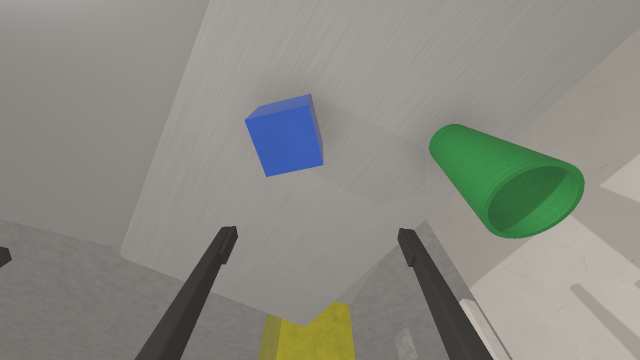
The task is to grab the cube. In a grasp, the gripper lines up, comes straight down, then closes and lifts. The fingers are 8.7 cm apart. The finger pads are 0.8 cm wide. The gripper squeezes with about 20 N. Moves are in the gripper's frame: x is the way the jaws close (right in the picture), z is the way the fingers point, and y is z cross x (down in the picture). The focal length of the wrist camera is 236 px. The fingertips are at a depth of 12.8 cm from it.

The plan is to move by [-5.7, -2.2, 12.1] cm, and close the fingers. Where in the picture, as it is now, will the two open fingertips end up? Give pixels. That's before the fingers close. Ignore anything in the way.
[213, 125] and [305, 127]

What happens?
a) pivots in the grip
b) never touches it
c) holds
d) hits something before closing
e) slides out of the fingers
d

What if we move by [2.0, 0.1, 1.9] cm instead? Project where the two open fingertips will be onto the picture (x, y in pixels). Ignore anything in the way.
[280, 211] and [421, 213]

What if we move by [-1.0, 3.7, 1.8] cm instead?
[239, 255] and [366, 256]
